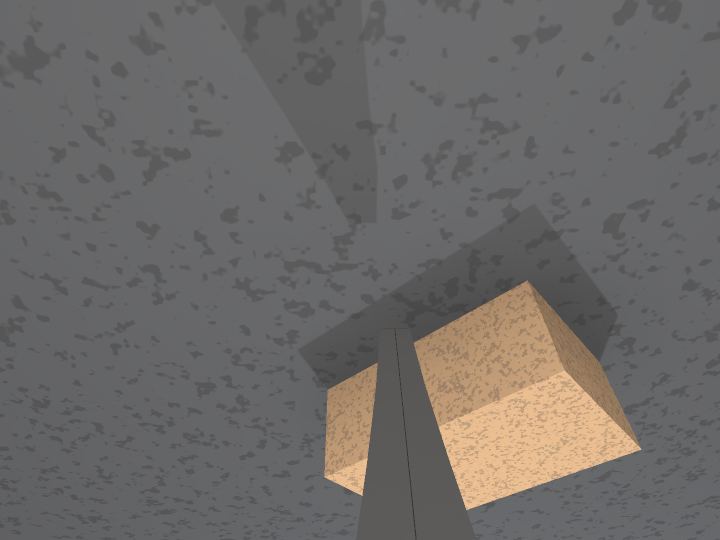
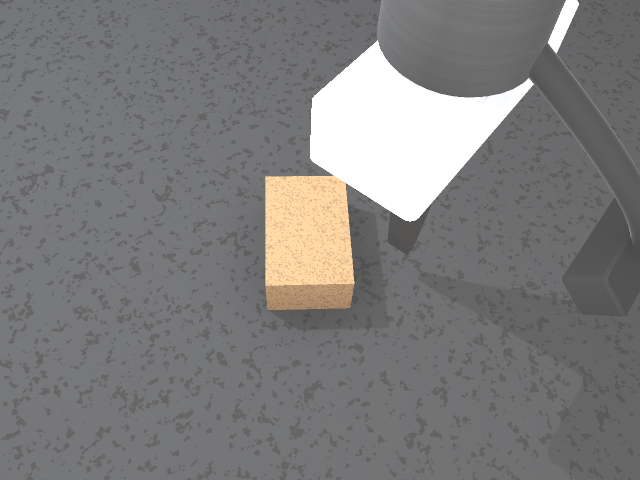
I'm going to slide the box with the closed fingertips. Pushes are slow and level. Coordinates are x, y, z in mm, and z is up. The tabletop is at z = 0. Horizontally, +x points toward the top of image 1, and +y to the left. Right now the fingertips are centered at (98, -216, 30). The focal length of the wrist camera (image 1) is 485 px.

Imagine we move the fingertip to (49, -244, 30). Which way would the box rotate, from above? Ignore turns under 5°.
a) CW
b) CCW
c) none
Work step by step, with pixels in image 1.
The push goes from (393, 344) to (469, 440).
In image 1, it goes mostly down.
The center of mass is at (469, 416). Projected to the push's height, it's at (475, 448).
The push's line passes through the center of mass.
Pushing down, through the center of mass, slides it with almost no turn.
Answer: c
